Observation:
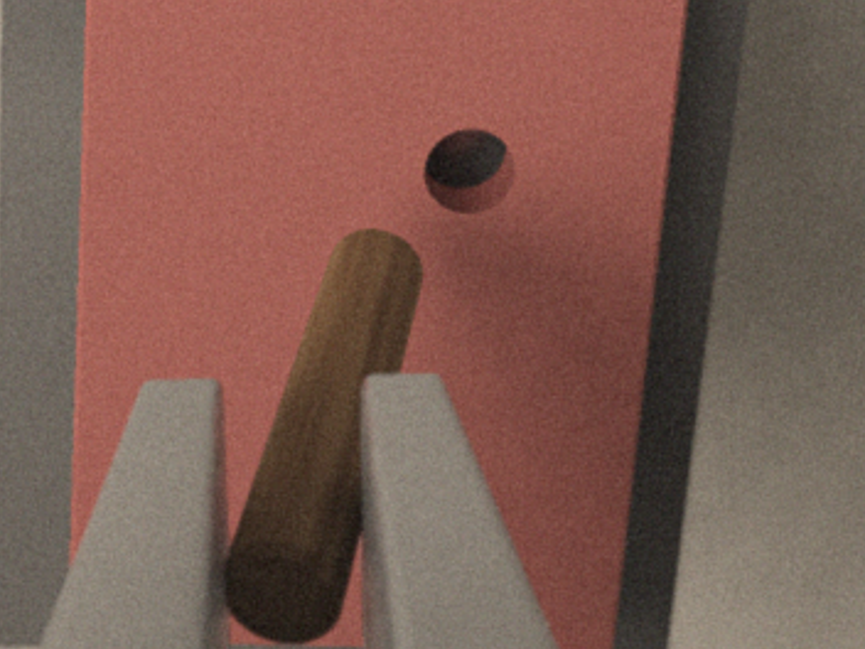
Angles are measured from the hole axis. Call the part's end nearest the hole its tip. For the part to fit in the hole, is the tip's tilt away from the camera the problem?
No

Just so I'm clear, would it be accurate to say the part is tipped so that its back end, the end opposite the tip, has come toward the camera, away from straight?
No

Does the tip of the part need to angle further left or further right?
Further left

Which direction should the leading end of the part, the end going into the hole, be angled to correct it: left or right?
left

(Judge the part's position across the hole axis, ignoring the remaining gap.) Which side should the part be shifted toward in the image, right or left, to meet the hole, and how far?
Right, 8.1 mm
